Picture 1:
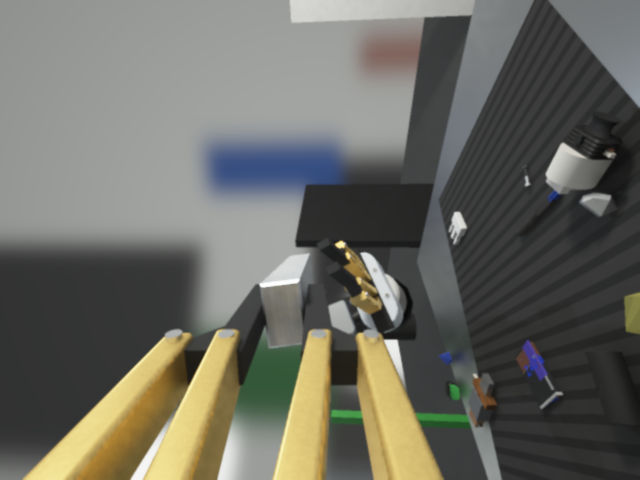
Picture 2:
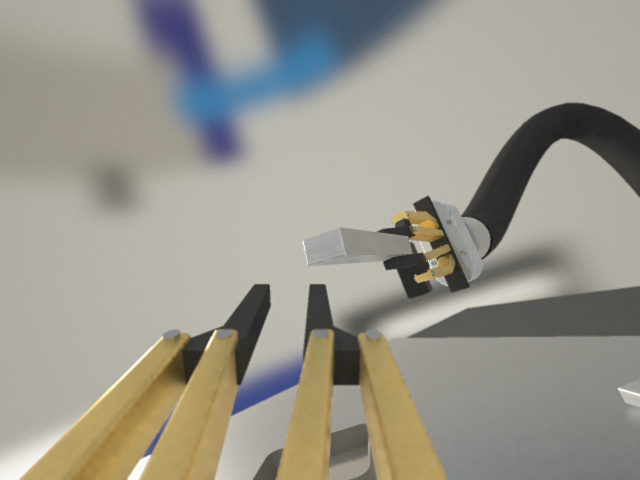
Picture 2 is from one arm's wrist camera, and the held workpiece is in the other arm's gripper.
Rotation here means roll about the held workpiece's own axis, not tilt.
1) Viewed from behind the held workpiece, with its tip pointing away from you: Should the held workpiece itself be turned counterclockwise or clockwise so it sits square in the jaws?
Clockwise
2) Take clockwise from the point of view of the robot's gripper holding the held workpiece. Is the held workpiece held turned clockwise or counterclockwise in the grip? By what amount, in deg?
Counterclockwise, 7°
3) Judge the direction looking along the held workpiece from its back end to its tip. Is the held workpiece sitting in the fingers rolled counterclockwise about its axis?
Yes
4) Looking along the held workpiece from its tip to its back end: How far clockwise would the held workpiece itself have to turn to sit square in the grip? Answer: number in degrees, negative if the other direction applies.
-7
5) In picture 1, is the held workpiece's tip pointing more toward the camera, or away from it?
Away
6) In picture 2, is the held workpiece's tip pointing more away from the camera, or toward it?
Toward
